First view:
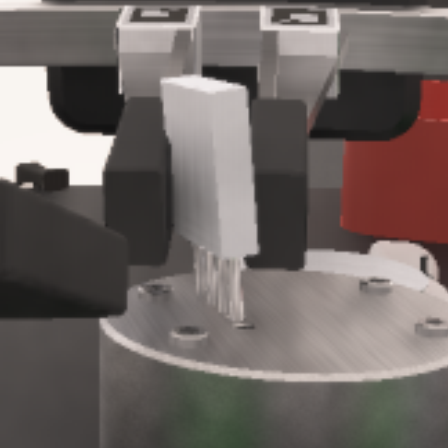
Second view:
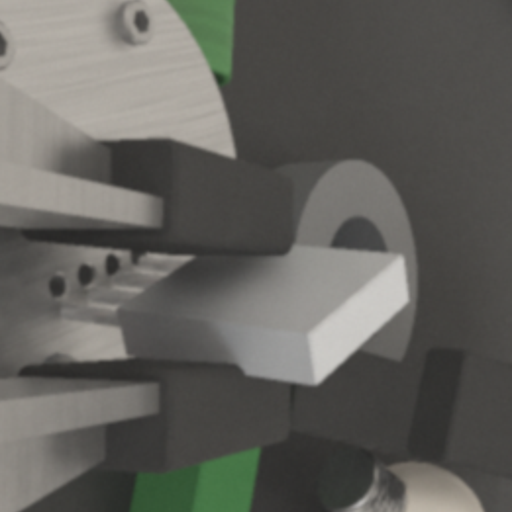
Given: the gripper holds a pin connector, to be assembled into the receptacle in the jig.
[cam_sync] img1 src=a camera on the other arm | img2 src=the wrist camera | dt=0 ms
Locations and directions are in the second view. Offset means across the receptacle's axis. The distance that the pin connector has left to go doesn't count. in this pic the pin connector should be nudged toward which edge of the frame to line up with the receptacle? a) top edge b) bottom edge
a
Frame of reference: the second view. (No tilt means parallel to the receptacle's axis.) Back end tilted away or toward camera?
away
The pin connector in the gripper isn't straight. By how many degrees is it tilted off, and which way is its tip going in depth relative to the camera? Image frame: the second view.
1.6°, tip toward the camera
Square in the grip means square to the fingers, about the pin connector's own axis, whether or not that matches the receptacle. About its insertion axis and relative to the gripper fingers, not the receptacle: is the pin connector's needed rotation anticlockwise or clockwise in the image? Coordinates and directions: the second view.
clockwise
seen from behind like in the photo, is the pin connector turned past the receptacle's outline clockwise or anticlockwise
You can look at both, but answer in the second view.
anticlockwise
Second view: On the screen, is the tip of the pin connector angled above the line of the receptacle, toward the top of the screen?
Yes
